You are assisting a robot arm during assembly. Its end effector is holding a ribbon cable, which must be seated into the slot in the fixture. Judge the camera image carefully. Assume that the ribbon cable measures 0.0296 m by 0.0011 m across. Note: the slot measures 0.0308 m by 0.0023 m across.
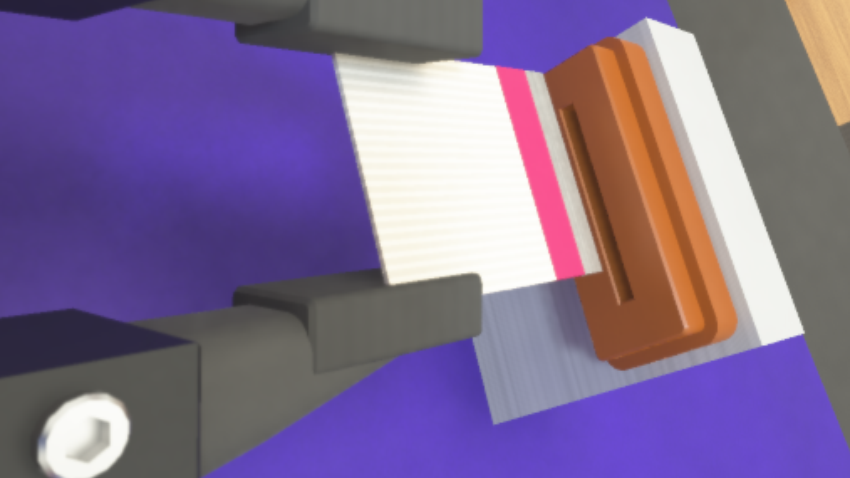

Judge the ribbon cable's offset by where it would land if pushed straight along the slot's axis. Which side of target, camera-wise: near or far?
Near.
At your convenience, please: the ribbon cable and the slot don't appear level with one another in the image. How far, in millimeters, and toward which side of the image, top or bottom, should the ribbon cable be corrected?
Toward the bottom, 4 mm
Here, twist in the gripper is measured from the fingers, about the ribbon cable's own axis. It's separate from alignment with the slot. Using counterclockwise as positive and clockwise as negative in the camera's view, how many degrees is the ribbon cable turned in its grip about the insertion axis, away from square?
+21°
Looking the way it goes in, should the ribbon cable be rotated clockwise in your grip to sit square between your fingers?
Yes
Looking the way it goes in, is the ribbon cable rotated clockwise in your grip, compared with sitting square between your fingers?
No
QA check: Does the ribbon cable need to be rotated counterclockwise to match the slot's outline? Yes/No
Yes
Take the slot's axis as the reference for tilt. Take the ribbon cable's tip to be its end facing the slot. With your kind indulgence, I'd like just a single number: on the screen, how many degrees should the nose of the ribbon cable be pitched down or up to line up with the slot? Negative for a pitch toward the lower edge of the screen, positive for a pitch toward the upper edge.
-3°
